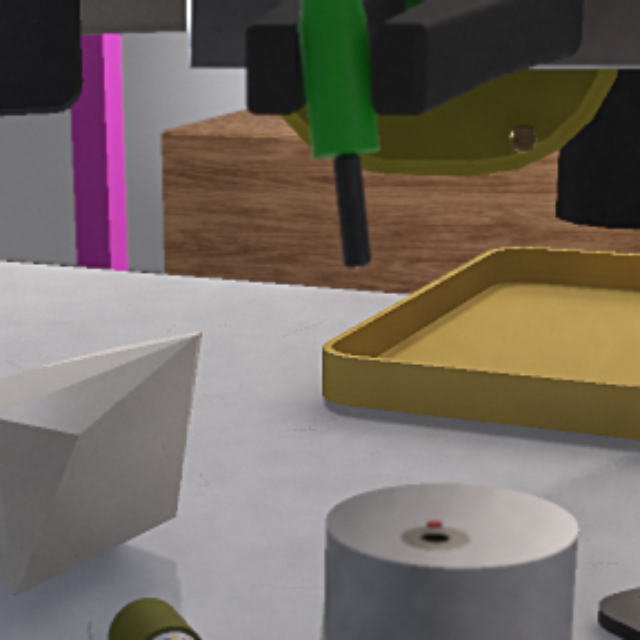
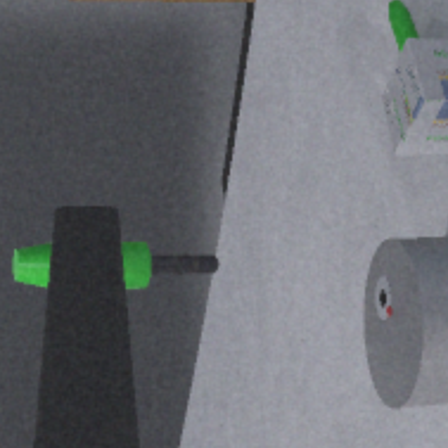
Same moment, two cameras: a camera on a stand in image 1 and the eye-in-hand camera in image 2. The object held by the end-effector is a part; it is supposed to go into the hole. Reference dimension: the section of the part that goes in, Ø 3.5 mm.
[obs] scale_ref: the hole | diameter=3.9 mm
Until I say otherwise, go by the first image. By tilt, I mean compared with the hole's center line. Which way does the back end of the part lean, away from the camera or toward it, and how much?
Away from the camera, 12 degrees.
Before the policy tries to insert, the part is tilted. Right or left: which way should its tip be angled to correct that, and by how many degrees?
Left, 7 degrees
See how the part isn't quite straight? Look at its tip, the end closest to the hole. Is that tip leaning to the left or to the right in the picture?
Right
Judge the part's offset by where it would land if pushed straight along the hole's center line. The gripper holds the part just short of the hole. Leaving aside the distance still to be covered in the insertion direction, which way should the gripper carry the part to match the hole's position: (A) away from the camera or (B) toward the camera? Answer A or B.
B
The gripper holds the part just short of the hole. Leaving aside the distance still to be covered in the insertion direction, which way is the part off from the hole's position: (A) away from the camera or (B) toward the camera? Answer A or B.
A
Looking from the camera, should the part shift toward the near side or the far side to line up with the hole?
Near side
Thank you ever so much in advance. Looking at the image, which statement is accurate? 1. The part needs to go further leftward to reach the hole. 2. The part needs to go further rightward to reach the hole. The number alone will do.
2
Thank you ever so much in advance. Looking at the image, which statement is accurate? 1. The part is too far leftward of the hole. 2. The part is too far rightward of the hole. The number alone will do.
1
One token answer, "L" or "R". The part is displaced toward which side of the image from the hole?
L
